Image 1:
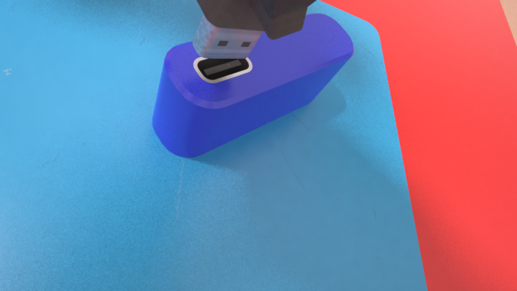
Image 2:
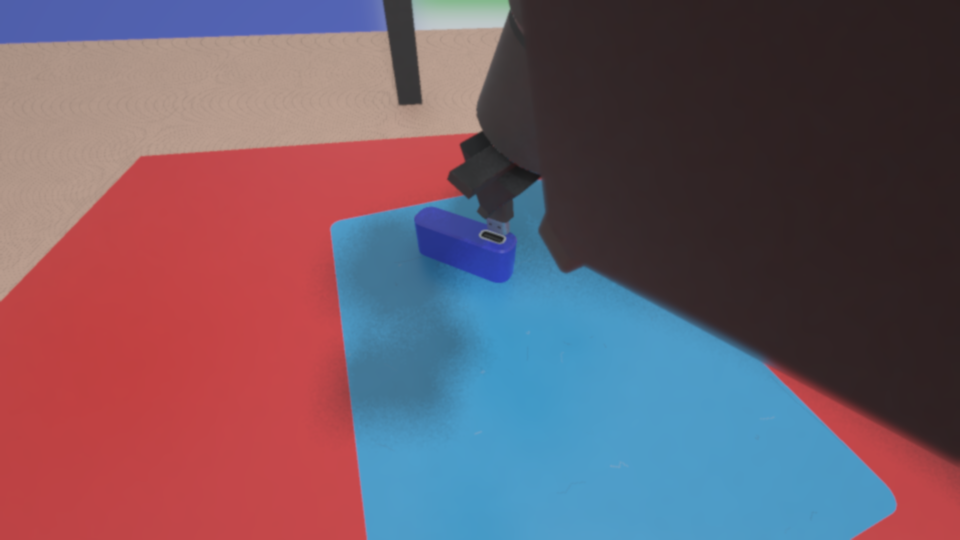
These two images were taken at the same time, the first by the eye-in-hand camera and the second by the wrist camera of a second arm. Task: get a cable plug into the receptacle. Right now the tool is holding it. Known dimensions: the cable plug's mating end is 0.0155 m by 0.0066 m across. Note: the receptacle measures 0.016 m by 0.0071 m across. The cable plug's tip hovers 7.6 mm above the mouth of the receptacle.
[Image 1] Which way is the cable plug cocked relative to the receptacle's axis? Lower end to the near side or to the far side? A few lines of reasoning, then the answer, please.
Lower end at (221, 49)
10 mm back along its center line: (237, 18)
If it were straight, that would be at (233, 19)
The difference has a component of 2.7 px to the far side
At about 2.67 px/mm, that's 2.7 / 2.67 = 1.0 mm
Its upper end leans asin(1.0 / 10) = 6° that way, so its lower end points to the near side
Answer: Near side
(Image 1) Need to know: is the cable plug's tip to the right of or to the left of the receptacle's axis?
Left
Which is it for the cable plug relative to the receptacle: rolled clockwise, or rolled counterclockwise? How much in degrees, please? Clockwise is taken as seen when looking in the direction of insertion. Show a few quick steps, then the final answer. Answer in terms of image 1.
Across its lower end, its midline runs from (194, 48) to (244, 50)
Matched to the receptacle, that would run from (196, 53) to (242, 46)
So it's rolled about 11° clockwise
Answer: 11° clockwise
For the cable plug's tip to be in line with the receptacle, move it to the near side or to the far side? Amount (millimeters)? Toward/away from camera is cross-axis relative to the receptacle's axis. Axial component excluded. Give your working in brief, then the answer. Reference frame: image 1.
Image 1: lower end at (221, 49), receptacle at (224, 65)
Image 2: lower end at (498, 229), receptacle at (492, 236)
Let g be the gap along the axis, d the offset away from image 1's camera, and s the offset to the right in image 1
s ≈ -2.4 mm
In image 1 it looks 3.2 mm out along the axis: 0.72 g + 0.7 d + 0.01 s = 3.2
In image 2 it looks 3.7 mm across the axis (right is positive): -0.97 d - 0.26 s = 3.7
Solving: g = 7.6 mm, d = -3.2 mm
Answer: 3.2 mm to the far side
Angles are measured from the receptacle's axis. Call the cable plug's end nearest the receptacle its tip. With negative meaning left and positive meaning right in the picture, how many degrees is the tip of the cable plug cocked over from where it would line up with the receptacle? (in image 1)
-5°
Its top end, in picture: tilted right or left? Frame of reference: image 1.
right
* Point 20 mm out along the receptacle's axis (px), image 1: (249, 8)
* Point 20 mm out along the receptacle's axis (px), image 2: (493, 212)
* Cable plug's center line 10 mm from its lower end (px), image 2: (497, 217)
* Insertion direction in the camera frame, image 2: [-0.01, 0.69, 0.72]
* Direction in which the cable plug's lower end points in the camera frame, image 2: [0.11, 0.73, 0.68]
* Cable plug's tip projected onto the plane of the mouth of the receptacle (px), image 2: (497, 238)
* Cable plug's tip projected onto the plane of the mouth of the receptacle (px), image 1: (213, 69)
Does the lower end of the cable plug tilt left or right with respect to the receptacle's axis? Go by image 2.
Right
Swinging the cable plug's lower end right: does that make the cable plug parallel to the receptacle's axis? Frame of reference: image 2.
No
